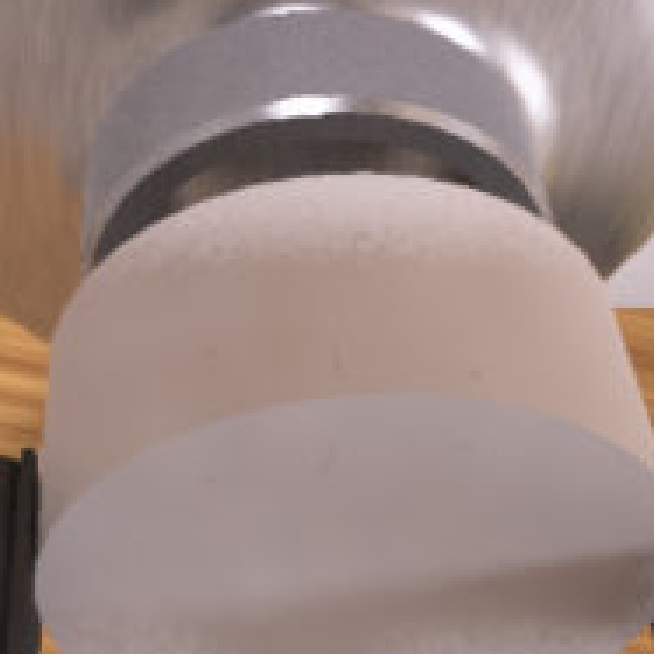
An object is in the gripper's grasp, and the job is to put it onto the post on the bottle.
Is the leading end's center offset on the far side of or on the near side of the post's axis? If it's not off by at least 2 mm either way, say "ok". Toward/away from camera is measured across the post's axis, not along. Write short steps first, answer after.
Leading end at (330, 373), post at (318, 282)
Gap along the axis ≈ 11.3 mm
Pushed straight on, it lands at (318, 282)
Its miss has a component of 0.2 px to the far side
Scale that way ≈ 6.58 px/mm
Offset = 0.2 / 6.58 = 0.0 mm
Final answer: ok

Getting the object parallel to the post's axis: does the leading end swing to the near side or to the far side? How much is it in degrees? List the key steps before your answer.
If it were straight, the object would be seen about 53° from end-on
It's seen about 53° from end-on
Its tail end leans 53 - 53 = 0°
Final answer: 0°

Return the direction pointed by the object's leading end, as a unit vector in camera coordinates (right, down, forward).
[-0.02, -0.66, 0.75]
